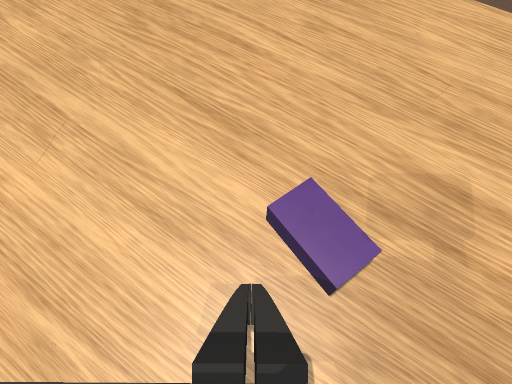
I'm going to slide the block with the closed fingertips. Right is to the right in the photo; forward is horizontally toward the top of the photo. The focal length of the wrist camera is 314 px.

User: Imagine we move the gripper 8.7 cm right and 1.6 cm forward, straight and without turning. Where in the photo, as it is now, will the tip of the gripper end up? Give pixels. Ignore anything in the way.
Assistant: (407, 265)

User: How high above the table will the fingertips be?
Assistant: 1.2 cm

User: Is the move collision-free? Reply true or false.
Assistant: false

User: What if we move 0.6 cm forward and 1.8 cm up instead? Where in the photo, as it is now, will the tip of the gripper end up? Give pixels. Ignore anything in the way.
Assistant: (251, 275)

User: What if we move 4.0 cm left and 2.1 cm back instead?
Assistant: (168, 338)
